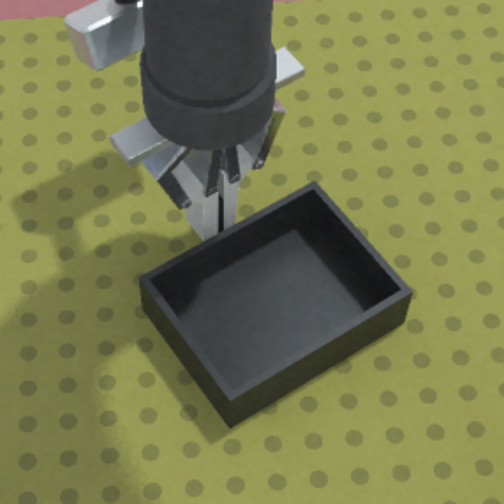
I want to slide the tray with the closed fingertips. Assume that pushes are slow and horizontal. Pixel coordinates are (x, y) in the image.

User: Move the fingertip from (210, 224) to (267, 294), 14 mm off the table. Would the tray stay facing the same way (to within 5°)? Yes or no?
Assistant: Yes
